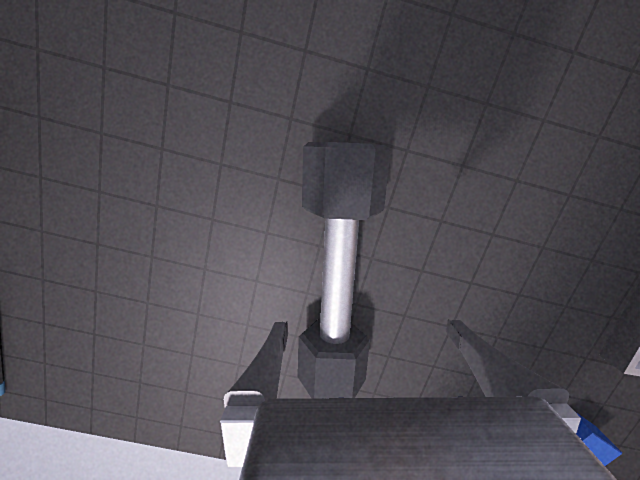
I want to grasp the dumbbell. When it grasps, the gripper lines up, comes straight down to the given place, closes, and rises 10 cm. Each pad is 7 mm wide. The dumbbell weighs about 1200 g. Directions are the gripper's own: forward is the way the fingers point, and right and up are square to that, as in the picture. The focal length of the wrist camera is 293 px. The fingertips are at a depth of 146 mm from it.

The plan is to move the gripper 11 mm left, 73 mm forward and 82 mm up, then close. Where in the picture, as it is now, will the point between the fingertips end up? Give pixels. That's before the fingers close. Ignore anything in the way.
[338, 153]

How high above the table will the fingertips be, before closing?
28 mm

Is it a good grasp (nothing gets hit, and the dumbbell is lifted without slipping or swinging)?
No.
